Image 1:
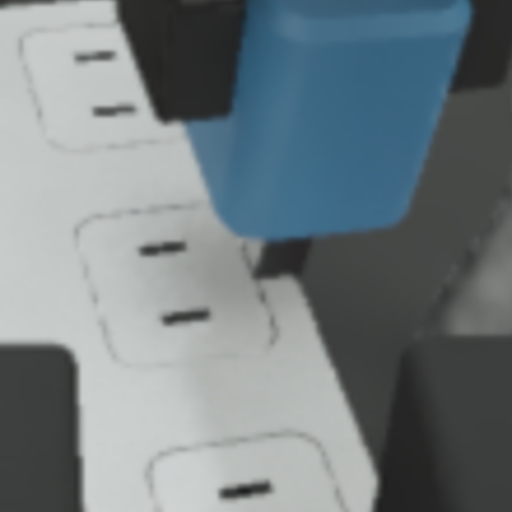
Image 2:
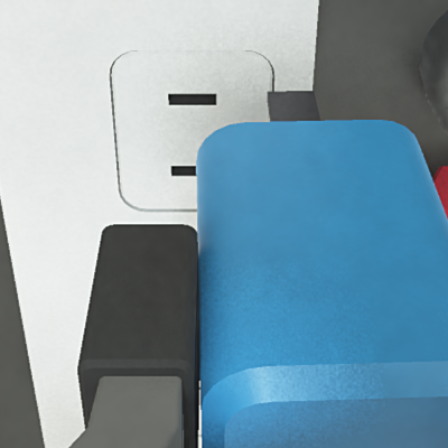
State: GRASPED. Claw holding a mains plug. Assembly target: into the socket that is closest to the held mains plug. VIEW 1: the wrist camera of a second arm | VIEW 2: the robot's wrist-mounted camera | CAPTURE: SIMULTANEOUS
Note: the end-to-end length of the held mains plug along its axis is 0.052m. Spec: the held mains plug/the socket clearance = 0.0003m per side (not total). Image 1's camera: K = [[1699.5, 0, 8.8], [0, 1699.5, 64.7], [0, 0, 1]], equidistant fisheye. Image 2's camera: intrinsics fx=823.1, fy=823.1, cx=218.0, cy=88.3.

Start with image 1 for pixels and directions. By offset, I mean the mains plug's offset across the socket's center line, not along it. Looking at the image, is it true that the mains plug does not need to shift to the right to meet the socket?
Yes

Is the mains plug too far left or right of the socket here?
right

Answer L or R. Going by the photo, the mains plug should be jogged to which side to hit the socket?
L

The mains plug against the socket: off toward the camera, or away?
away

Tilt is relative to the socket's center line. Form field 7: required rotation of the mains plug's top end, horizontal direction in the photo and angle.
Left, 3°
